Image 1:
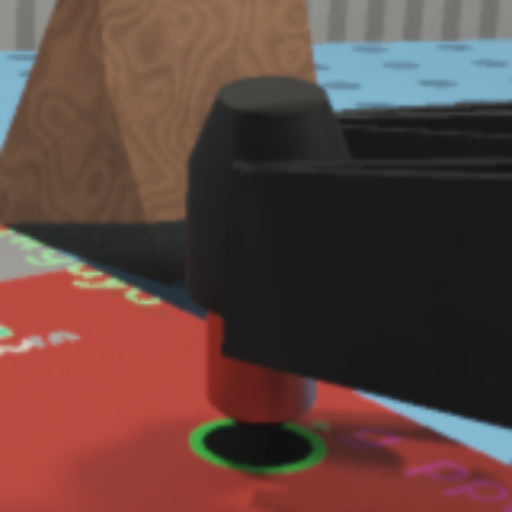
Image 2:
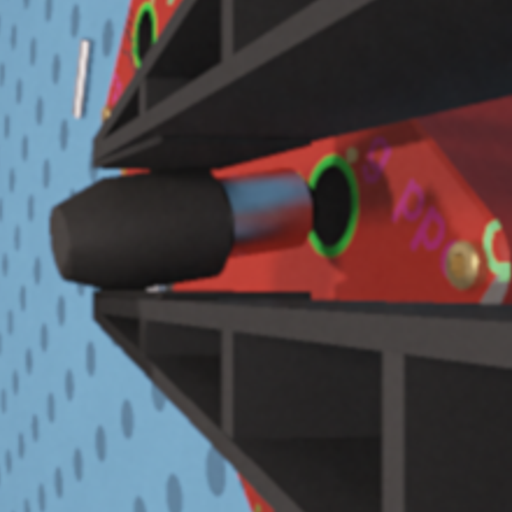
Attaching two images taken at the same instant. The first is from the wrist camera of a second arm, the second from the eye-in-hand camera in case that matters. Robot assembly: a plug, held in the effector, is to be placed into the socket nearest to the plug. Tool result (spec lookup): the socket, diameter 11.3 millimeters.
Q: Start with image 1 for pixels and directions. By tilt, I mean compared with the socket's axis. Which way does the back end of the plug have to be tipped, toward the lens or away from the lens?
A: Away from the lens
